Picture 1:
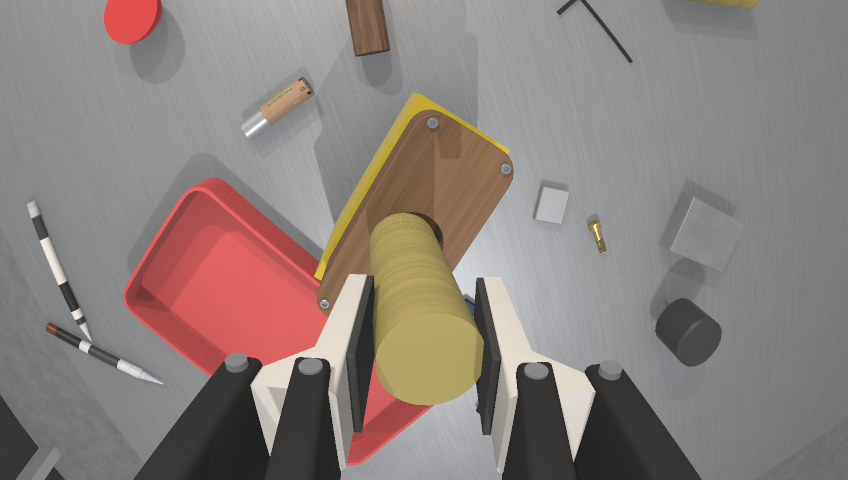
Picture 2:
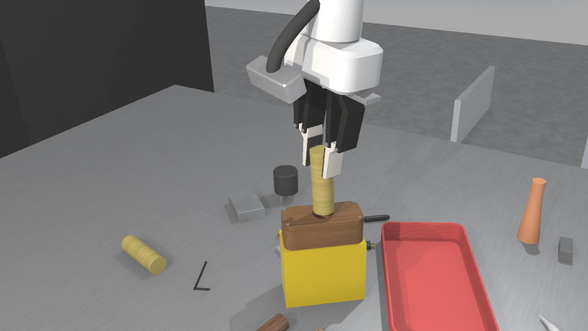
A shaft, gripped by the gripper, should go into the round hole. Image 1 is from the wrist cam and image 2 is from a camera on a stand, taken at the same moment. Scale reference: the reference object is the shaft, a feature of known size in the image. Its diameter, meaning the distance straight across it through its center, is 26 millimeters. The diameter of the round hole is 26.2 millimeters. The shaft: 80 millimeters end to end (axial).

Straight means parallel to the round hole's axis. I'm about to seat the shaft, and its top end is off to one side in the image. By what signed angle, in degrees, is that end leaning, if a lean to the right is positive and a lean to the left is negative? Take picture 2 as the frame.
-2°

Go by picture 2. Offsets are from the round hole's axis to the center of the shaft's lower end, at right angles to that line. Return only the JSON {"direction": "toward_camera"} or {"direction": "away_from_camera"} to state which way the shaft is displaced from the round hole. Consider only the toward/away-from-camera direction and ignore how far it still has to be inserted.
{"direction": "toward_camera"}

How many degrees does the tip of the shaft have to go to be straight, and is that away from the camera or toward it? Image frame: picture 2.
3°, away from the camera

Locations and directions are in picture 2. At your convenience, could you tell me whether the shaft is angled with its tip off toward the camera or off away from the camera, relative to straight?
Toward

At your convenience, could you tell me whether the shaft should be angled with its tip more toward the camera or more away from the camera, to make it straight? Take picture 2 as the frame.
Away

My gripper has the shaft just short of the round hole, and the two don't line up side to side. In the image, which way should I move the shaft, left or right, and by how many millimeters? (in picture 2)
Left, 1.2 mm

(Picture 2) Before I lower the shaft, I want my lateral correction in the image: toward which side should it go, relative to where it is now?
The left.

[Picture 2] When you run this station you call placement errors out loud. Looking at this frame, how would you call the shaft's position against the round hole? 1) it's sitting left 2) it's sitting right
2
